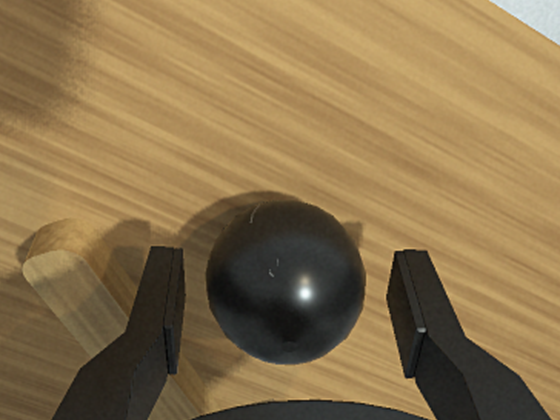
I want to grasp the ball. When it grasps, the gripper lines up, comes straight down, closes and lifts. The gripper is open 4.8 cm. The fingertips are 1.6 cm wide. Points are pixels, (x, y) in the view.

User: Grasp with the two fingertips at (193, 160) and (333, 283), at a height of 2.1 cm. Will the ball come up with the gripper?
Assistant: No
